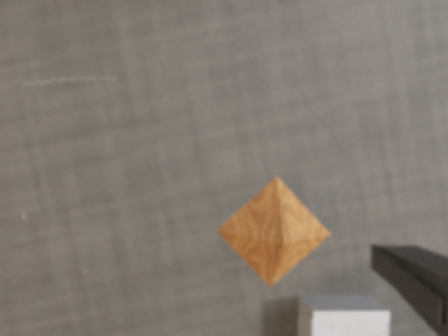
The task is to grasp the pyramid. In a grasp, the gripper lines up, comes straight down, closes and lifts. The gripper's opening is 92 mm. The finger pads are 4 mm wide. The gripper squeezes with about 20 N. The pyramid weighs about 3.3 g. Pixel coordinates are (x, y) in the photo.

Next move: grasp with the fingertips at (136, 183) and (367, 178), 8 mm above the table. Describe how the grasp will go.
The fingers miss it, and close on air.
